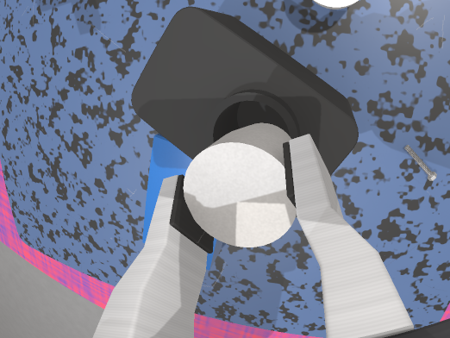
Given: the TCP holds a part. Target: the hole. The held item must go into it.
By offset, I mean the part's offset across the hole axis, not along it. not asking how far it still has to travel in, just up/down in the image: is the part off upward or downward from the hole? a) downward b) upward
a
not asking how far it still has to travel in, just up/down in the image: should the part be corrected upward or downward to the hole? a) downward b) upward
b
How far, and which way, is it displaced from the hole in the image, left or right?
6 mm right
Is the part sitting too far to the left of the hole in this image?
No
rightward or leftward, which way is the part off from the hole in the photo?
rightward
